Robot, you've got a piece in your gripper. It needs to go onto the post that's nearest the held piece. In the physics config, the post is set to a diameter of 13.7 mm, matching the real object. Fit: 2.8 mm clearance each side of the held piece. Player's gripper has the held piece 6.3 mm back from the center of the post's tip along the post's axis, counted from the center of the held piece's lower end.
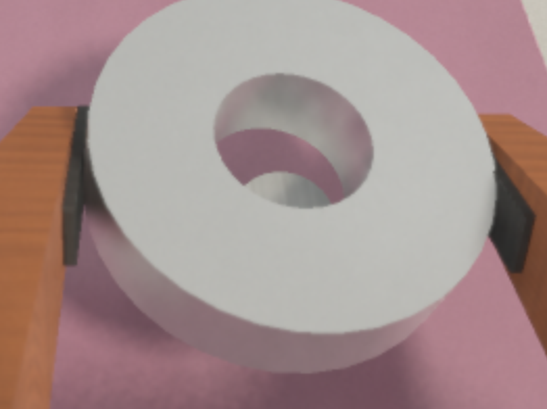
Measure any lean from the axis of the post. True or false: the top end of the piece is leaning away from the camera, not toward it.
True
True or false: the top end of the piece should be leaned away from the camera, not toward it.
False
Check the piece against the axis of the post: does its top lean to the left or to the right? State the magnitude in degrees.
Right, 4 degrees
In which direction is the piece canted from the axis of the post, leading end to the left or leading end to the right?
Left
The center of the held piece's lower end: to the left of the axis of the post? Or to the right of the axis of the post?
Left
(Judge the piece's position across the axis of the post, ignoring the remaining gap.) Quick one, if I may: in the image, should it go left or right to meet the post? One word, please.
right
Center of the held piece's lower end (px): [271, 189]
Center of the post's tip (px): [284, 217]
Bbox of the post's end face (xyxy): [233, 172, 335, 265]
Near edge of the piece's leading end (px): [217, 359]
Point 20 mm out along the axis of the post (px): [308, 146]
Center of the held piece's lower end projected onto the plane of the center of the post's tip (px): [265, 210]
